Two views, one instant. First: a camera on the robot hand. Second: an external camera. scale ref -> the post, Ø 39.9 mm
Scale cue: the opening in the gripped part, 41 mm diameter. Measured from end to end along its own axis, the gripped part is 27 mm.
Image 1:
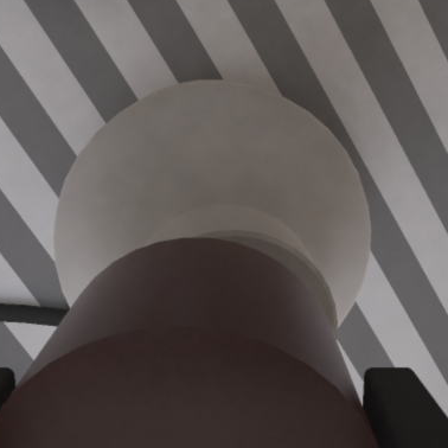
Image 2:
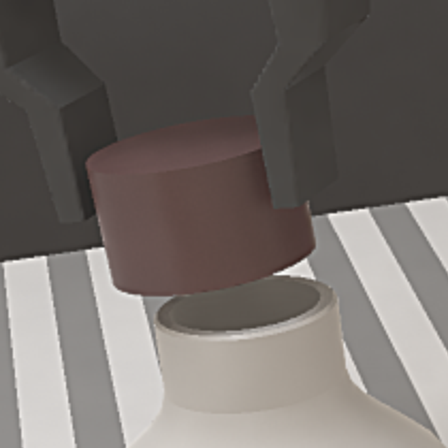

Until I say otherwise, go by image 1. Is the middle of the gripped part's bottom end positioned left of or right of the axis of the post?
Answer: left
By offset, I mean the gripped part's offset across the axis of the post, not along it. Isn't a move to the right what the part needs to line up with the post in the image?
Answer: Yes
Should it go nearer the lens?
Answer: No
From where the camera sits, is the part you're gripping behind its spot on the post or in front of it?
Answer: In front
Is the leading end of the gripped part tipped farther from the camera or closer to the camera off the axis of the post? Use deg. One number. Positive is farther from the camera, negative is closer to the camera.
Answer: 1.3
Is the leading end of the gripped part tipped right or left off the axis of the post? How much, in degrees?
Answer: 4.7° right
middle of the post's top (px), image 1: [230, 337]
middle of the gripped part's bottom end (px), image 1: [197, 369]
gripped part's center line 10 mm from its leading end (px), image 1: [193, 412]
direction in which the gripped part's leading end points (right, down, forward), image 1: [0.00, -0.17, 0.98]
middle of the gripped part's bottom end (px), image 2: [215, 263]
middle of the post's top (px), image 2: [245, 304]
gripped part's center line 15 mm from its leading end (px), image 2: [201, 197]
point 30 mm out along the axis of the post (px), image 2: [227, 173]
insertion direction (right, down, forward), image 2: [0.07, 0.94, 0.34]
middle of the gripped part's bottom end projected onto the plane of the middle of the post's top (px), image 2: [220, 303]
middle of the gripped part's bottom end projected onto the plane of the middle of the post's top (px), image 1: [197, 338]
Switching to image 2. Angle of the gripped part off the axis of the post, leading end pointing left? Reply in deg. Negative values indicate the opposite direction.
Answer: -3.8
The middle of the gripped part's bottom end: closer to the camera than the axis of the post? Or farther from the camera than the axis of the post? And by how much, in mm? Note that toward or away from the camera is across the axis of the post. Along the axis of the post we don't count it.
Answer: 2.9 mm farther
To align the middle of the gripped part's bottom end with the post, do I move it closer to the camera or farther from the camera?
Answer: closer
